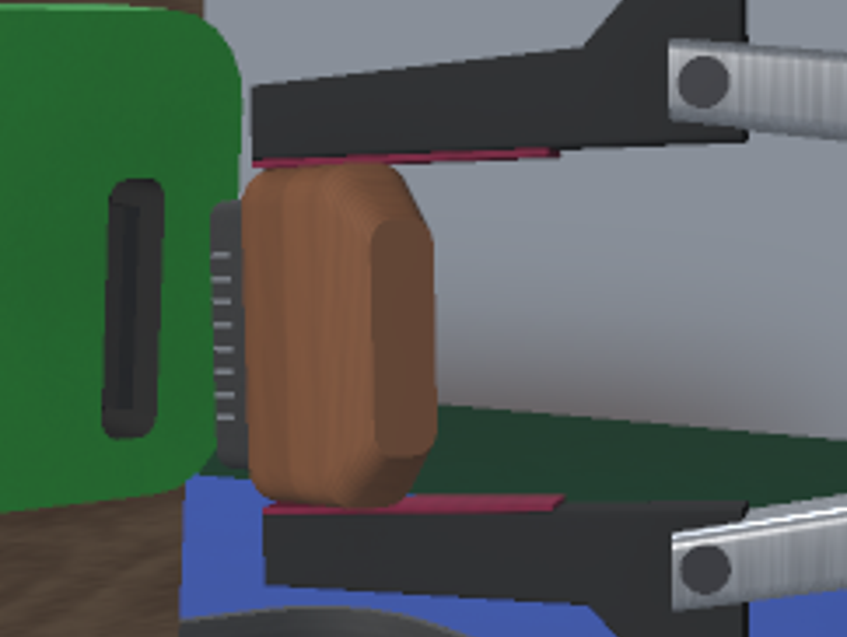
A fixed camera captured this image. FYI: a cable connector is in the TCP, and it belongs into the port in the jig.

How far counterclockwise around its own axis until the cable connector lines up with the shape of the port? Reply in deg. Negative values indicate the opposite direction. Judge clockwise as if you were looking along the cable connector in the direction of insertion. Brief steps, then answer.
Across its leading end, its midline runs from (236, 200) to (244, 467)
Matched to the port, that would run from (235, 200) to (244, 467)
So it's rolled about 0°
=> 0
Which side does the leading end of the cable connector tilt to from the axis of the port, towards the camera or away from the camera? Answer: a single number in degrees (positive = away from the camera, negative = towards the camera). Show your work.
If it were straight, the cable connector would be seen about 41° from end-on
It's seen about 31° from end-on
Its back end leans 41 - 31 = 10° towards the camera, so its leading end points away from the camera
=> +10
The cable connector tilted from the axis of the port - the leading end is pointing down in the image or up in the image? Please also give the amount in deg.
Down, 6 degrees
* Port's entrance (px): (133, 310)
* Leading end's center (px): (240, 335)
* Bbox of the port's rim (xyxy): [100, 177, 165, 442]
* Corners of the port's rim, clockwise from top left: (109, 179), (165, 177), (156, 436), (100, 442)
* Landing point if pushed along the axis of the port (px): (131, 310)
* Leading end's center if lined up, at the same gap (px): (242, 334)
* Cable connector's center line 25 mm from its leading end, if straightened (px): (413, 374)
